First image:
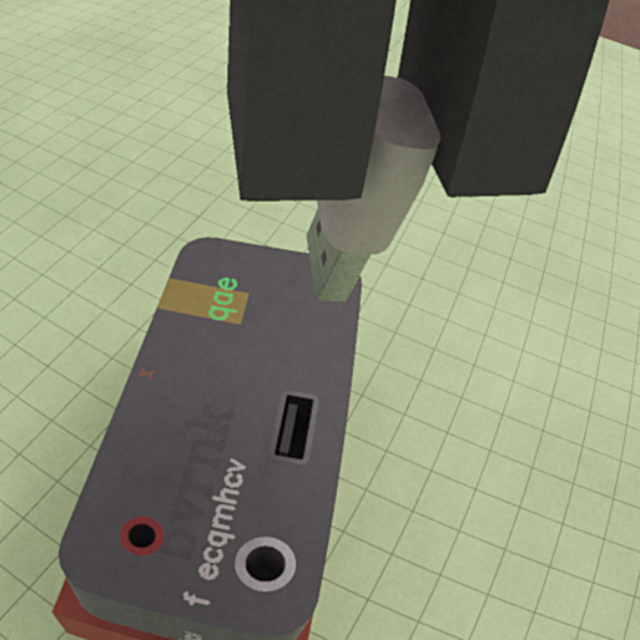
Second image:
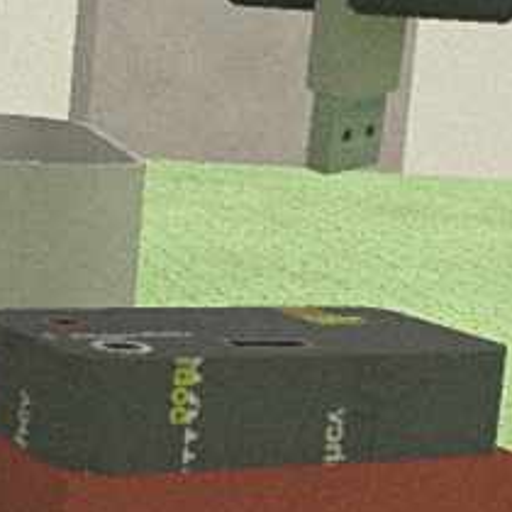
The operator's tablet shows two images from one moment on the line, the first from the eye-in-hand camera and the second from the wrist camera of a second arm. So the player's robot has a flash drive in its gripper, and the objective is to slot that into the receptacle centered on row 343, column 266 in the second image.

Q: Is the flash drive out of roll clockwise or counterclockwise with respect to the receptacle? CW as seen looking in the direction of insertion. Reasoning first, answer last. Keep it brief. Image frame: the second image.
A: Across its lower end, its midline runs from (330, 162) to (353, 170)
Matched to the receptacle, that would run from (333, 161) to (350, 170)
So it's rolled about 16° counterclockwise
Final answer: counterclockwise

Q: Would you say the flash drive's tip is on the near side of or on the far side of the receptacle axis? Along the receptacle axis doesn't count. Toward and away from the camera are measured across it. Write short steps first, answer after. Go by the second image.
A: The second image: lower end at (342, 166), receptacle at (266, 343)
The first image: lower end at (324, 267), receptacle at (294, 426)
Let g be the gap along the axis, d the offset away from the second image's camera, and s the offset to the right in the second image
s ≈ 8.6 mm
In the second image it looks 27.8 mm out along the axis: 0.98 g + 0.18 d = 27.8
In the first image it looks -0.8 mm across the axis (right is positive): -0.84 d + 0.54 s = -0.8
Solving: g = 27.2 mm, d = 6.5 mm
Final answer: far side

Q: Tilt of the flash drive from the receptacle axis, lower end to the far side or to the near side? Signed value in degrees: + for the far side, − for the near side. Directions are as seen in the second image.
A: 11

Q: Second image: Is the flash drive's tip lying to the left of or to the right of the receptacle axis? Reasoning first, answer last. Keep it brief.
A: Lower end at (342, 166), receptacle at (266, 343)
Gap along the axis ≈ 27.1 mm
Pushed straight in, it lands at (324, 342)
Its miss has a component of 57.8 px right
Scale that way ≈ 6.72 px/mm
Offset = 57.8 / 6.72 = 8.6 mm
Final answer: right

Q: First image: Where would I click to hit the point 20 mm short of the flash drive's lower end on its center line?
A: (370, 171)

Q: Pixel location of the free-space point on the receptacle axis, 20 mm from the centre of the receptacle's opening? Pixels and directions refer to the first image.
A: (311, 355)

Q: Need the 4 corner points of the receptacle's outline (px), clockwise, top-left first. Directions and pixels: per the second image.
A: (222, 341), (291, 339), (309, 346), (240, 347)

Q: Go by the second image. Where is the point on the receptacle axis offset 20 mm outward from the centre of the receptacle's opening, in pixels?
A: (278, 212)

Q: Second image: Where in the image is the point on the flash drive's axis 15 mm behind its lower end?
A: (354, 69)

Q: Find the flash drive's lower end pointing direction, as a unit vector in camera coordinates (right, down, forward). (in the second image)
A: [-0.04, 0.94, 0.34]

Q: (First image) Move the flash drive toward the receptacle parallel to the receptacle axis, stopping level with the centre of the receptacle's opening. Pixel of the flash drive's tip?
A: (302, 375)

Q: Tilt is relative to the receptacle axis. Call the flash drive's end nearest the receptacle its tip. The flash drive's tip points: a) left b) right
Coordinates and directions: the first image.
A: a
